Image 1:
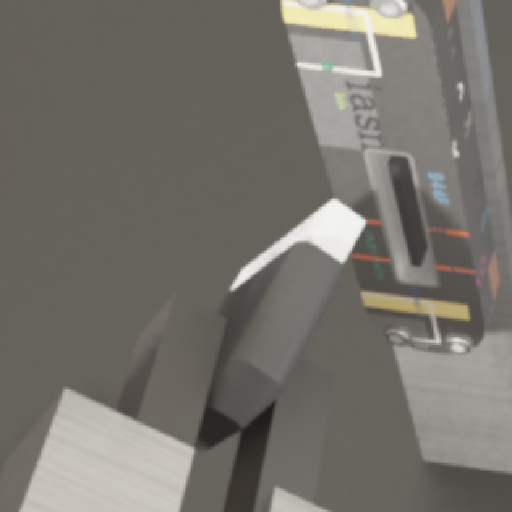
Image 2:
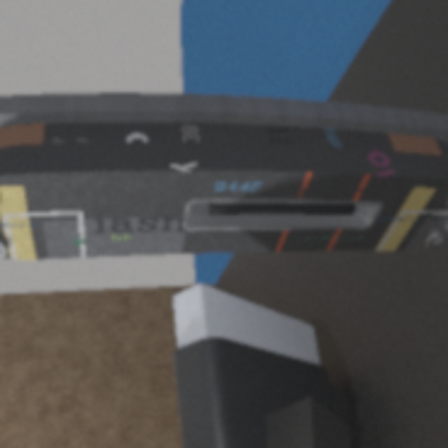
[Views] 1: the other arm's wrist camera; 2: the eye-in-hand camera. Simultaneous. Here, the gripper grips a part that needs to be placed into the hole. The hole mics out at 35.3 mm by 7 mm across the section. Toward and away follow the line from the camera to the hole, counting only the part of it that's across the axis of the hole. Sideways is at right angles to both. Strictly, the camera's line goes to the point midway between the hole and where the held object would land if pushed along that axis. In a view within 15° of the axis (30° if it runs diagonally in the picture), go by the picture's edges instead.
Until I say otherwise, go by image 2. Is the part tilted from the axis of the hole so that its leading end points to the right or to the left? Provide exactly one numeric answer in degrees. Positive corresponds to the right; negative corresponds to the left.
2.8

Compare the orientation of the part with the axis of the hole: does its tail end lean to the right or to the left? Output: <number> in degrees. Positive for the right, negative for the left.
-2.8

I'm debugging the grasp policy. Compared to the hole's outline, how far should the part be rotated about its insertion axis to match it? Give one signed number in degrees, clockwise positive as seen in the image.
-40.3°

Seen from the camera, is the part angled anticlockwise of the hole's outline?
No

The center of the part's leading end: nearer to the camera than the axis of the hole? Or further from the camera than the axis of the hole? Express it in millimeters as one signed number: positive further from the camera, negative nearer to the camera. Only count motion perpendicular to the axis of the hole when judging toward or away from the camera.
10

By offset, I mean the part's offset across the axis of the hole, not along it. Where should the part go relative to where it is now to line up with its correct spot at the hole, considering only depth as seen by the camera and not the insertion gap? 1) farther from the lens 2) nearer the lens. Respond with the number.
2

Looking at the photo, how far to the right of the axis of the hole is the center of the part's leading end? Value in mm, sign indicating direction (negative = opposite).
-10

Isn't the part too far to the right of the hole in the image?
No

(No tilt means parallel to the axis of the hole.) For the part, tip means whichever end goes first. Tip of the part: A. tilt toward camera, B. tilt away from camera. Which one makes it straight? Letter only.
B

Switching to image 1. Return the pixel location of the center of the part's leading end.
(301, 246)

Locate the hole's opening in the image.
(403, 221)

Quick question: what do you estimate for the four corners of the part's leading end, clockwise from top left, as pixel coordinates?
(242, 269), (334, 197), (366, 220), (272, 289)

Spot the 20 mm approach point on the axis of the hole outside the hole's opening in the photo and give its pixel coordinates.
(370, 314)

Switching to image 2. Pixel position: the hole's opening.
(286, 215)

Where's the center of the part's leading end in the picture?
(250, 312)

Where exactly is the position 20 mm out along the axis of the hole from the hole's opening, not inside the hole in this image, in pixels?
(310, 311)

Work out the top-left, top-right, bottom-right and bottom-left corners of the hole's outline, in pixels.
(190, 202), (381, 204), (367, 227), (186, 228)

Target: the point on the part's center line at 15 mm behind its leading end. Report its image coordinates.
(262, 391)

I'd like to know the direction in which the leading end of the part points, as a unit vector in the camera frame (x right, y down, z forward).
[-0.16, -0.92, 0.36]

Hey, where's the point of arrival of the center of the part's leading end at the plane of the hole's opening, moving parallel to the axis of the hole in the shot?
(240, 256)

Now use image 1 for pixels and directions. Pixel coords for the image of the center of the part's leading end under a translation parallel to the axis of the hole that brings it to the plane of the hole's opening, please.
(324, 189)
